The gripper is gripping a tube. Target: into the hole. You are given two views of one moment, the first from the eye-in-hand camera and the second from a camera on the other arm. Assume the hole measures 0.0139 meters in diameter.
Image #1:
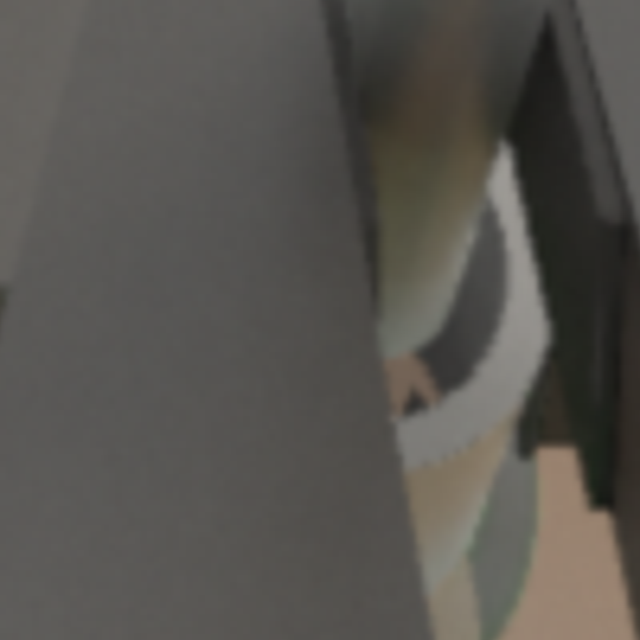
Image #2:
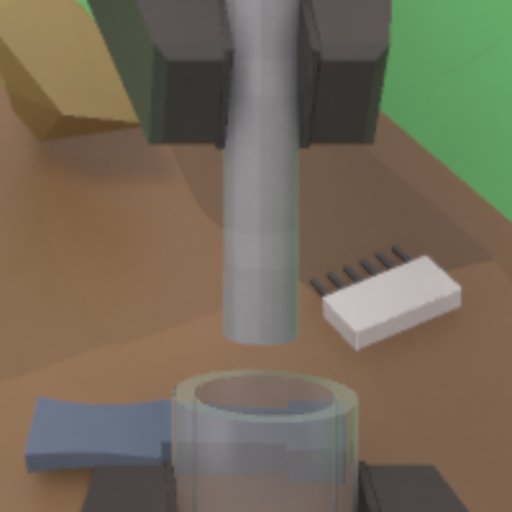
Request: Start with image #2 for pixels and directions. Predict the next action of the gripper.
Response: It's lined up and straight, so push it straight in.
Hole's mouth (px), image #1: (354, 259)
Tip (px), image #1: (371, 269)
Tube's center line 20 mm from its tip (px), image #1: (410, 116)
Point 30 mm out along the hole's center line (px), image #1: (412, 24)
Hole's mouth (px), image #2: (264, 394)
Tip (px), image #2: (260, 335)
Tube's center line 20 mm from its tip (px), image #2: (261, 134)
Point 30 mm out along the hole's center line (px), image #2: (265, 89)
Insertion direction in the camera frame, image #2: [0.00, 1.00, 0.02]
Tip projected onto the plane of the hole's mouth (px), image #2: (260, 389)
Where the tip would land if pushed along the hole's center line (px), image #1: (361, 305)
